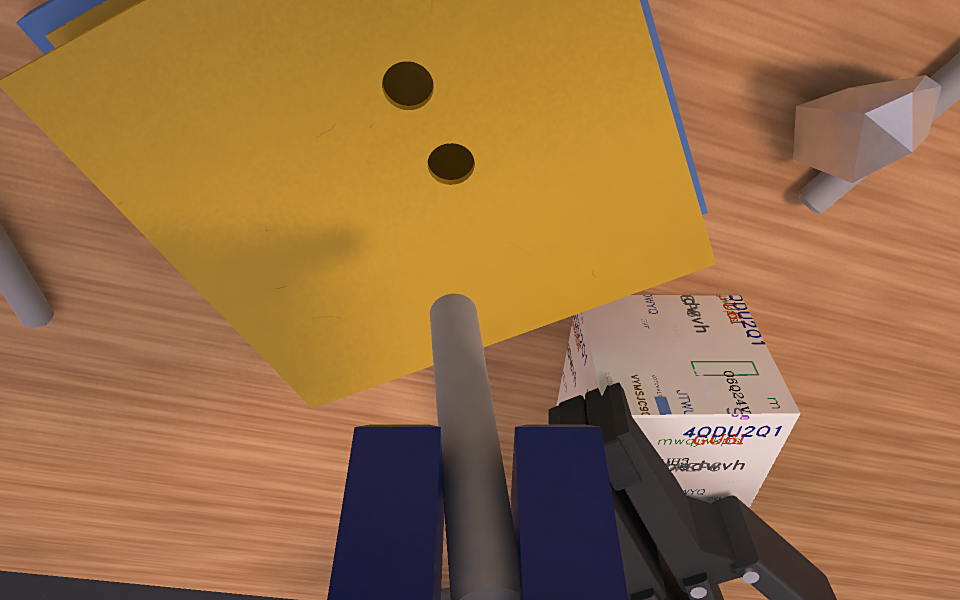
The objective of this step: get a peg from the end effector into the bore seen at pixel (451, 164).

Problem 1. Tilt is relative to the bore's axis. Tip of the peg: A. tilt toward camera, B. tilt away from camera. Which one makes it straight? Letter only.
A
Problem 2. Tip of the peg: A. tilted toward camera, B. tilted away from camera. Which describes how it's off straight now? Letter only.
B
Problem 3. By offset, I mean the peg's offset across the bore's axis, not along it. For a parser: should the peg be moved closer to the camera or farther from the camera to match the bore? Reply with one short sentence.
It should be moved closer to the camera.
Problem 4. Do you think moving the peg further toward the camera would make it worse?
No
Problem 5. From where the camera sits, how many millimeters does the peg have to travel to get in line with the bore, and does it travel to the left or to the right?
1.0 mm, to the right
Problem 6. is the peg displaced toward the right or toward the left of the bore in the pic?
toward the left
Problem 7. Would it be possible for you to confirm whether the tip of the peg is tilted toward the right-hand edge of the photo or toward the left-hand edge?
It is tilted toward the left-hand edge.
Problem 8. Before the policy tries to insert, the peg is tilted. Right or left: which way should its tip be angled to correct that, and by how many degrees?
Right, 3 degrees
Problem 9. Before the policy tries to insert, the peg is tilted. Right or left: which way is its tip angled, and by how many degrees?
Left, 3 degrees
